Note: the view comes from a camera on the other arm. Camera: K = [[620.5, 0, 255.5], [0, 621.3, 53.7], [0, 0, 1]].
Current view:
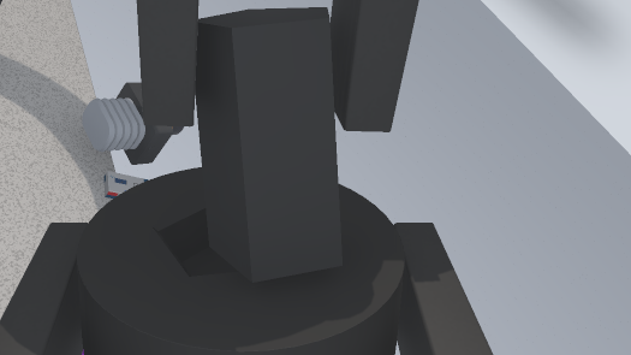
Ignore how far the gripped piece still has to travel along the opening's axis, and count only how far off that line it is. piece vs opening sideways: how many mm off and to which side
9.8 mm, right
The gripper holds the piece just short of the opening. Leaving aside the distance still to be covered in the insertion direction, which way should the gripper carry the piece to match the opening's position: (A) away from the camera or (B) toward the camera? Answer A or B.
A
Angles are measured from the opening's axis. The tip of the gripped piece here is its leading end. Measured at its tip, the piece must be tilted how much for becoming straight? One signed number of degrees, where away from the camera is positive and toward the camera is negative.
+5.5°
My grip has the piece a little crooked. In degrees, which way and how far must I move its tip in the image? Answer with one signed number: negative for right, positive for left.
5.5°
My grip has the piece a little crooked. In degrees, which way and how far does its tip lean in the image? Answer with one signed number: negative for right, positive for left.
-5.5°
